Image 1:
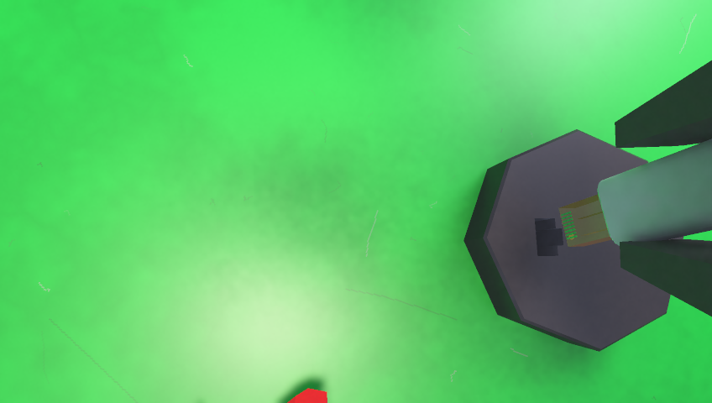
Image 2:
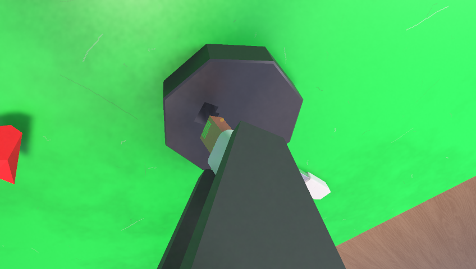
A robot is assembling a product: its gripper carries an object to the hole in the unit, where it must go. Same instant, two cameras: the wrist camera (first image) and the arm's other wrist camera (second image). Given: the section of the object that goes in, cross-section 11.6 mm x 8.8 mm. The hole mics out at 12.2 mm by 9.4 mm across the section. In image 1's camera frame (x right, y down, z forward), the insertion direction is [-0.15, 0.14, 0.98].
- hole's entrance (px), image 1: [546, 236]
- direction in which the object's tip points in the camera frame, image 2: [-0.47, -0.57, 0.67]
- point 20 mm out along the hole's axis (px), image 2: [210, 142]
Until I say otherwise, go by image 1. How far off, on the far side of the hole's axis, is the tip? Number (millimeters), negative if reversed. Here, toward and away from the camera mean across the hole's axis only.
0.2
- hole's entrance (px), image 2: [206, 114]
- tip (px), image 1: [570, 227]
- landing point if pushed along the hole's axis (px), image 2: [208, 111]
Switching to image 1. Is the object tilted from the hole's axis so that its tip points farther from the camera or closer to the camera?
closer
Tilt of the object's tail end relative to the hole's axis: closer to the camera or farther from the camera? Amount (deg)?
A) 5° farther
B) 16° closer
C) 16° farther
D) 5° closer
C
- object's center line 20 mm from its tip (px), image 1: [636, 208]
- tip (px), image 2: [210, 127]
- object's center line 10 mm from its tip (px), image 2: [220, 140]
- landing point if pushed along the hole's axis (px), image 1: [545, 230]
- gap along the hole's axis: 12.3 mm
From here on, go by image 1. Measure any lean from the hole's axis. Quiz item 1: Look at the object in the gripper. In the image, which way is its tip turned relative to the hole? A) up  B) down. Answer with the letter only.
B
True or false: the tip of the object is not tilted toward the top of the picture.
True
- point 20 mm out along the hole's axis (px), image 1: [588, 232]
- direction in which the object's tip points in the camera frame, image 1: [-0.40, 0.30, 0.87]
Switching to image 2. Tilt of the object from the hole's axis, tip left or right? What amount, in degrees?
18° left
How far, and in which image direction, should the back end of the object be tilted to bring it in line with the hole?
18° to the left
